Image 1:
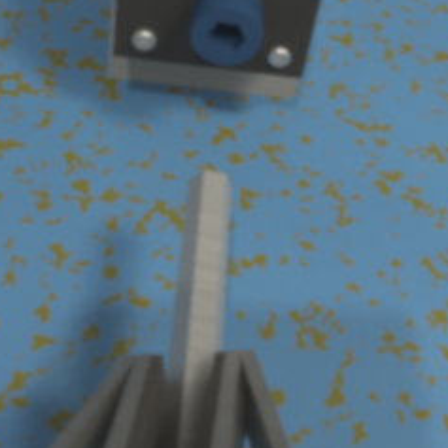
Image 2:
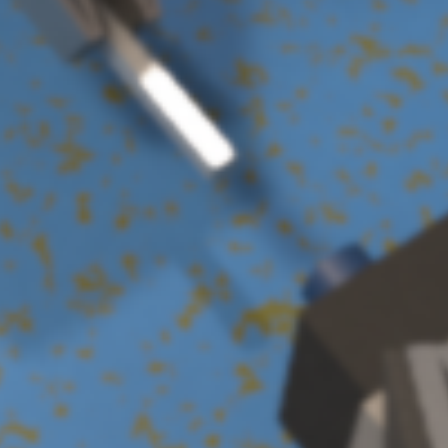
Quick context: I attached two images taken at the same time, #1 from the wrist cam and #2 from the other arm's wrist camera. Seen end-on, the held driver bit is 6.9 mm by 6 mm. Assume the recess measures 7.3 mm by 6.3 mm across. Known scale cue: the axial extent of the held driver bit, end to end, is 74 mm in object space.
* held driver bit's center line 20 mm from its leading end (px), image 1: [200, 290]
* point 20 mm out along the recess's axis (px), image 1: [222, 114]
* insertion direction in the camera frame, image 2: [0.60, 0.60, -0.52]
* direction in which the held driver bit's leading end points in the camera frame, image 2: [0.60, 0.59, -0.55]
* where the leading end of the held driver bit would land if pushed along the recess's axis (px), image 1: [216, 68]
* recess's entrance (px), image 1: [226, 37]
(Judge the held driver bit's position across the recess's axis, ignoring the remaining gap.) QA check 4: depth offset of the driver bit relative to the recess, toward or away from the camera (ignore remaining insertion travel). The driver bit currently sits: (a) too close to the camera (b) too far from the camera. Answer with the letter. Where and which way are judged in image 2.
b
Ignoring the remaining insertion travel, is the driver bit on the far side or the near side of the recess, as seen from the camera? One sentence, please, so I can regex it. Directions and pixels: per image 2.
It is on the far side.
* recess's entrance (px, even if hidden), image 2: [331, 271]
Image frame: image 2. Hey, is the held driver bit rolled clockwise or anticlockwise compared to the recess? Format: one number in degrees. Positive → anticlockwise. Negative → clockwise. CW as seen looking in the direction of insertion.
-9
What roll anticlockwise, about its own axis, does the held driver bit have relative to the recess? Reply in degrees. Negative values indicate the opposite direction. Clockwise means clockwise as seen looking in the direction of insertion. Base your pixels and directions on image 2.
-9
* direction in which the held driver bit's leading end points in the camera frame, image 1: [-0.06, -0.68, 0.73]
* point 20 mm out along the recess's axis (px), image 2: [254, 182]
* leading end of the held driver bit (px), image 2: [226, 170]
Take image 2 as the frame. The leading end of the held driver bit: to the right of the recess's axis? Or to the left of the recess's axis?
left
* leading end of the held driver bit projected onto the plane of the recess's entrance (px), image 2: [329, 292]
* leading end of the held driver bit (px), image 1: [209, 182]
